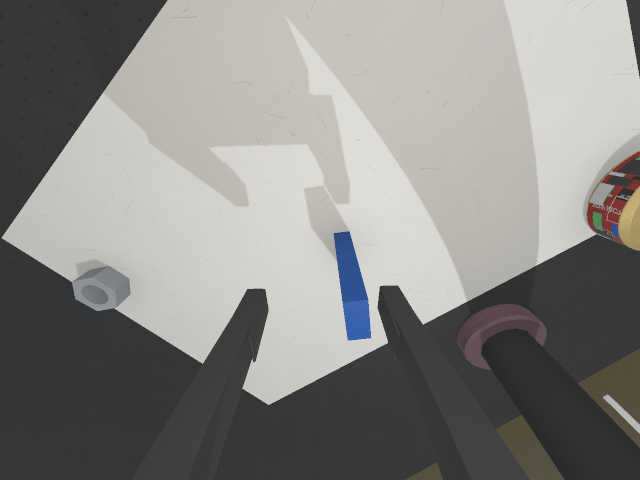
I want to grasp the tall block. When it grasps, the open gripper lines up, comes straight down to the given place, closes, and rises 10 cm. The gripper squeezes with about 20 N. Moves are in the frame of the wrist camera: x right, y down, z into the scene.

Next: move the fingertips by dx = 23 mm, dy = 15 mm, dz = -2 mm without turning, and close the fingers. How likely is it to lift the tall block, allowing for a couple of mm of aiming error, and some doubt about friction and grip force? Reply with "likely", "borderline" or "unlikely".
unlikely

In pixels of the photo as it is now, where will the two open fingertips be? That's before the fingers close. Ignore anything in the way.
[304, 324] and [416, 322]

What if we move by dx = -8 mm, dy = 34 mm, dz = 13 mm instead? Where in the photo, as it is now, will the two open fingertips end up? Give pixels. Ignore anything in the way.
[260, 344] and [362, 342]

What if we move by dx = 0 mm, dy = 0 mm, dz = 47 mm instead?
[279, 285] and [364, 283]

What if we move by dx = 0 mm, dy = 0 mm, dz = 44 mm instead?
[278, 286] and [365, 284]

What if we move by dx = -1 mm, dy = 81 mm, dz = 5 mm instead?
[267, 421] and [374, 419]
